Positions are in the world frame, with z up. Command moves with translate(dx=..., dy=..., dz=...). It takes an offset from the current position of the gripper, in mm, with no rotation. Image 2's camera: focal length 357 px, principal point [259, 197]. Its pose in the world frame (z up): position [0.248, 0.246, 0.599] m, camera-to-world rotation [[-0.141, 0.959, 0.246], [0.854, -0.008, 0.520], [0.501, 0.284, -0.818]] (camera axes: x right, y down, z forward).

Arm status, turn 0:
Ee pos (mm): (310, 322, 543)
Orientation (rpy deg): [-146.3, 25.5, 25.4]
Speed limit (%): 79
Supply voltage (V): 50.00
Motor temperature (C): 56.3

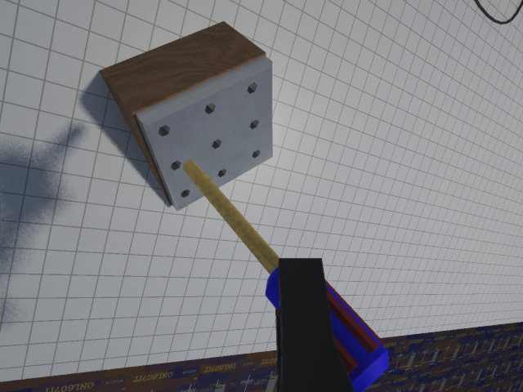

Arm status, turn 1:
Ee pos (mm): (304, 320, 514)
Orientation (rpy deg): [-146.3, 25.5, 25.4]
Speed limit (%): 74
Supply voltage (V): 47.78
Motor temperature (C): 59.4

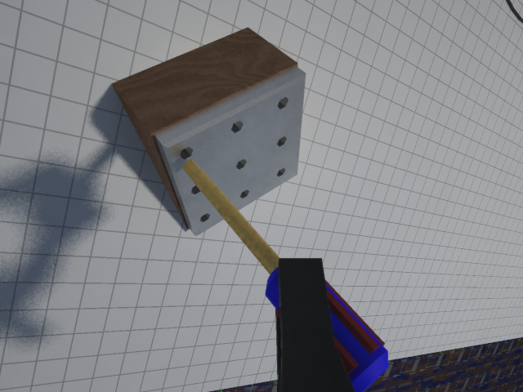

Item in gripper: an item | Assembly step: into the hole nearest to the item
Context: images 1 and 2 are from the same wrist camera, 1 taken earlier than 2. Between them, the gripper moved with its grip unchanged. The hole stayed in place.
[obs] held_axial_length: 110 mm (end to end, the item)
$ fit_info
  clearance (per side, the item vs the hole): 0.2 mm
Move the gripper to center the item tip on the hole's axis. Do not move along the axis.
translate(dx=-3, dy=0, dz=1)
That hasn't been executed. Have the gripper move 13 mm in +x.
translate(dx=13, dy=0, dz=0)
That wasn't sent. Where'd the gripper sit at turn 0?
(310, 322, 543)
